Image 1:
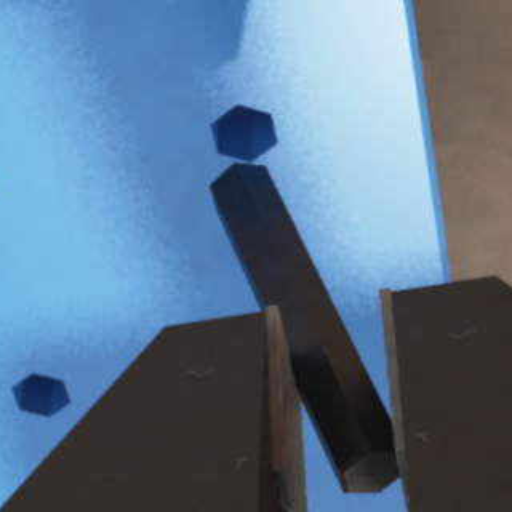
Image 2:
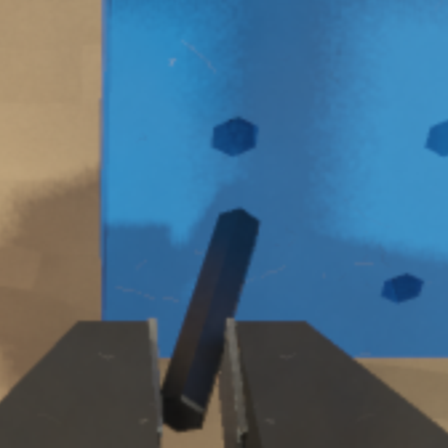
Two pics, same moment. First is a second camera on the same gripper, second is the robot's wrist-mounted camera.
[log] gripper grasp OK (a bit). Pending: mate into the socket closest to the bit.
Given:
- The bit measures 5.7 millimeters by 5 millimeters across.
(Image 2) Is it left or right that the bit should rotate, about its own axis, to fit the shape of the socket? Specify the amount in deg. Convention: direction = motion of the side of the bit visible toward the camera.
0 deg
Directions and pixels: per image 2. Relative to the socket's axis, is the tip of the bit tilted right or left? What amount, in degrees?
14 deg right
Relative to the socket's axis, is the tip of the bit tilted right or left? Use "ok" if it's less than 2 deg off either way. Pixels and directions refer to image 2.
Right
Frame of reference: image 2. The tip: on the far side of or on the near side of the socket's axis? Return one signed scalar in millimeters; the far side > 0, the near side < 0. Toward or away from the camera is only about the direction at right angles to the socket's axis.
3
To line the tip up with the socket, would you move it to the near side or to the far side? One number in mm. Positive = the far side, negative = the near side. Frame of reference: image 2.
-3
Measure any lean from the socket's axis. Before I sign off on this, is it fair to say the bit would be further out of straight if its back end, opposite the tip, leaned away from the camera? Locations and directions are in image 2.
No
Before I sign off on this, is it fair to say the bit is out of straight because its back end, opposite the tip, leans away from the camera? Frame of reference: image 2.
No
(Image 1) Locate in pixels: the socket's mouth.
[244, 133]
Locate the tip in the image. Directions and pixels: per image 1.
[239, 185]
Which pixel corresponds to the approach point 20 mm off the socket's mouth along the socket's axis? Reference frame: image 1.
[245, 274]
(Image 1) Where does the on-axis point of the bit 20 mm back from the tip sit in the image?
[315, 347]
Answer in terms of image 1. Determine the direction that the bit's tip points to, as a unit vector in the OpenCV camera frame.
[-0.27, -0.71, 0.65]
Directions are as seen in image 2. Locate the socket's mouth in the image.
[235, 137]
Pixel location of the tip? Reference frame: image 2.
[238, 225]
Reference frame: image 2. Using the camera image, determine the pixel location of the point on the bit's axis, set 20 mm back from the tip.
[205, 332]
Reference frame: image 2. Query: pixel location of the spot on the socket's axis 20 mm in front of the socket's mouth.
[248, 251]
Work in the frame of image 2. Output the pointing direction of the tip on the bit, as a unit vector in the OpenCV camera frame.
[0.27, -0.70, 0.66]
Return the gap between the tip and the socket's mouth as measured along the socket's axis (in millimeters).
12
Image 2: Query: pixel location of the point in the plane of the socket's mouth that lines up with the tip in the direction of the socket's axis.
[231, 157]
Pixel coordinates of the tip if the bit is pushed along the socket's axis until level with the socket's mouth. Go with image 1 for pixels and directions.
[238, 102]
